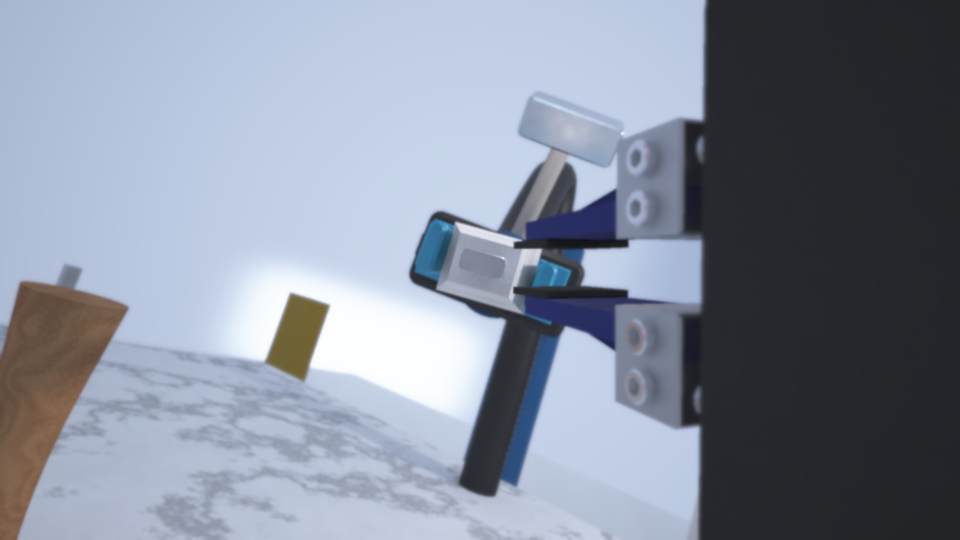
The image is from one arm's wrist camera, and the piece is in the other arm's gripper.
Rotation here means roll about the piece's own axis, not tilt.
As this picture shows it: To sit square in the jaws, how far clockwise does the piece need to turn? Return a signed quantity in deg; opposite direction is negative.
5
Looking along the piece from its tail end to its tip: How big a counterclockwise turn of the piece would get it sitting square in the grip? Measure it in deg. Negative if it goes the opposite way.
5
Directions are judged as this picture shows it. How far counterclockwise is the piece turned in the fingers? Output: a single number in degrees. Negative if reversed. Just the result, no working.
5
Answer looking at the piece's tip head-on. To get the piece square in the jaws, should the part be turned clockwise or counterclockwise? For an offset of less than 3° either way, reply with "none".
Clockwise
